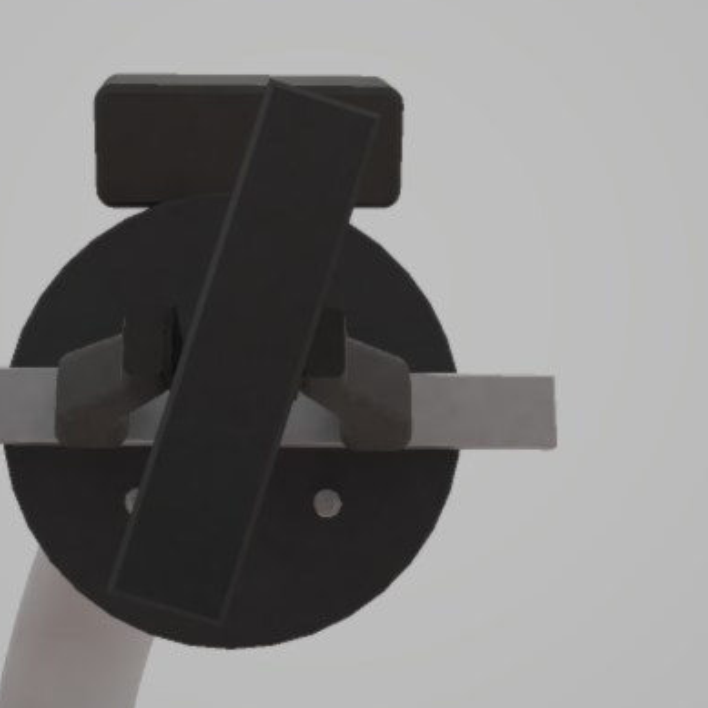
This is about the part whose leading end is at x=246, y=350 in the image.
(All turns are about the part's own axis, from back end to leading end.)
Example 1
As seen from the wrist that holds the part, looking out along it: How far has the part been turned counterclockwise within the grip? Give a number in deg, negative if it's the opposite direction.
17

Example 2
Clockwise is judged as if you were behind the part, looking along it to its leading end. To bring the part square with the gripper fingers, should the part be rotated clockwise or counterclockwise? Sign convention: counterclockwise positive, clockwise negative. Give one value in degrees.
-17
